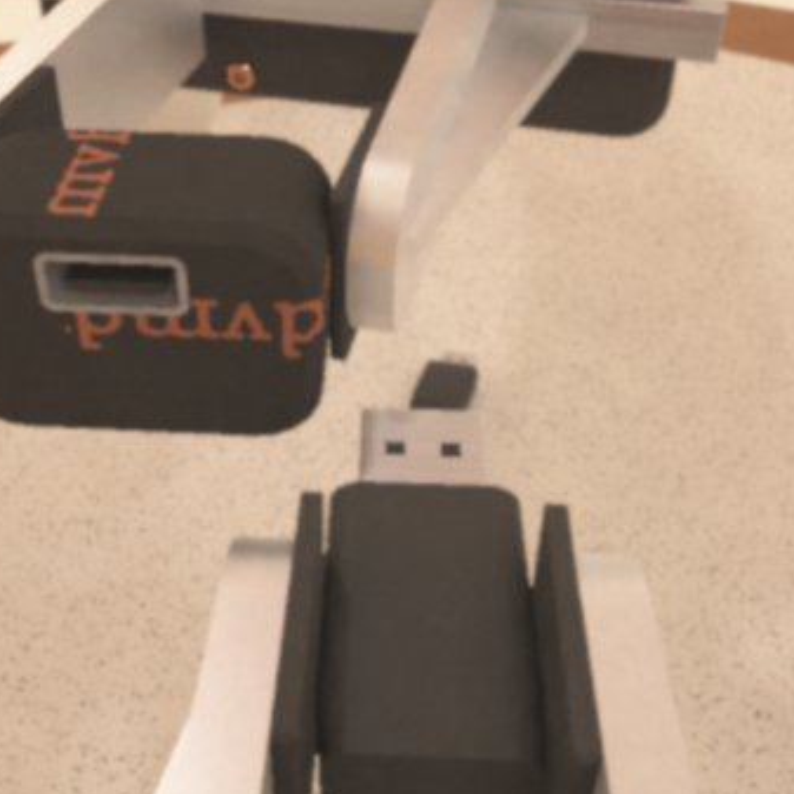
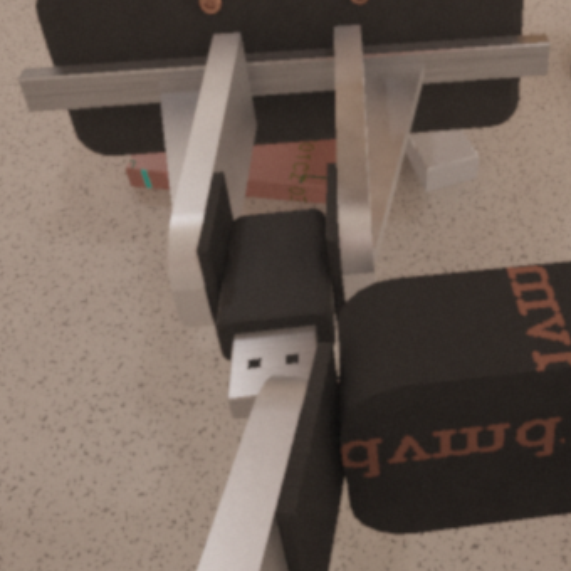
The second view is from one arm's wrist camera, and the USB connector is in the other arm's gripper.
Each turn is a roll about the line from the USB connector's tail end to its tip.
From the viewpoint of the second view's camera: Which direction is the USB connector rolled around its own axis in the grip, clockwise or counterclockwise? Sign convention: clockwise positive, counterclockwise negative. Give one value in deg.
0
